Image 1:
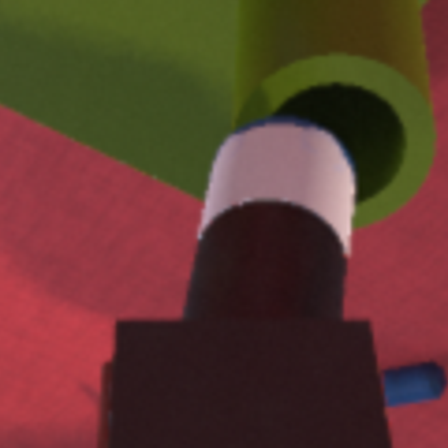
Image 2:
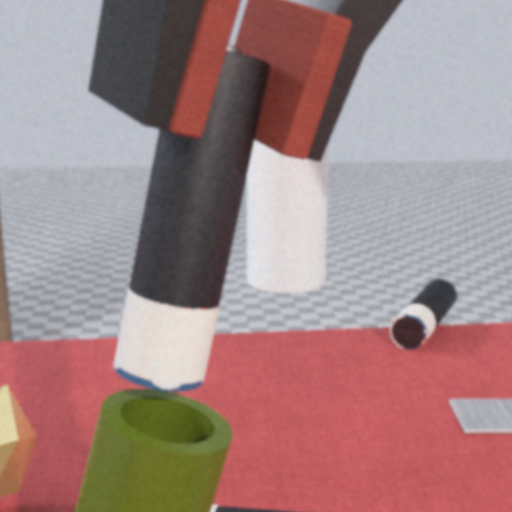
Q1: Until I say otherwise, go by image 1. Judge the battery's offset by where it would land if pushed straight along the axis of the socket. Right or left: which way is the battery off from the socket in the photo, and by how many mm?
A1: Left, 6.5 mm
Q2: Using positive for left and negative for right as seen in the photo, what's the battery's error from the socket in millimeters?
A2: +6.5 mm
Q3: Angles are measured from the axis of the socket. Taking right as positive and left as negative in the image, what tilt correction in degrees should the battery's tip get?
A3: -5°
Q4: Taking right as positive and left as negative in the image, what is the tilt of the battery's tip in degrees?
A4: 5°
